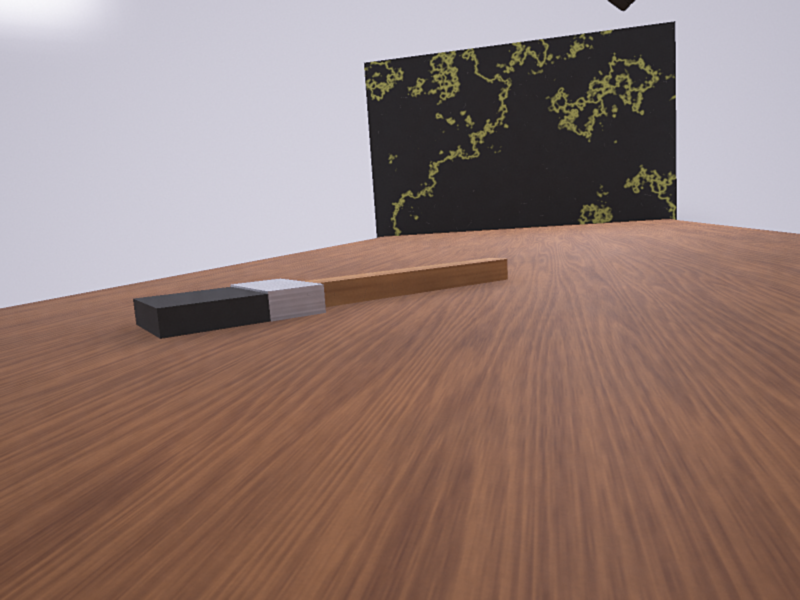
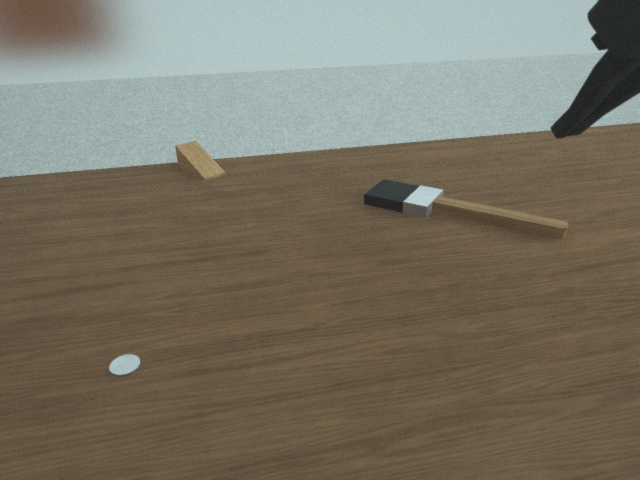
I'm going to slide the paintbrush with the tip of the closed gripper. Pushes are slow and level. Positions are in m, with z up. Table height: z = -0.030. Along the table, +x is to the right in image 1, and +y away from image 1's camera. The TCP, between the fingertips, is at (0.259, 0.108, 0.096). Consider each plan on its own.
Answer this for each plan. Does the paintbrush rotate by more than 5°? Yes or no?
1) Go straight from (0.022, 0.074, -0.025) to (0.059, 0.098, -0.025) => No
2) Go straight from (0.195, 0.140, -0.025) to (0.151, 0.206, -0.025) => Yes
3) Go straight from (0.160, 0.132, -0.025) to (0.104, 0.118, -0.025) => No
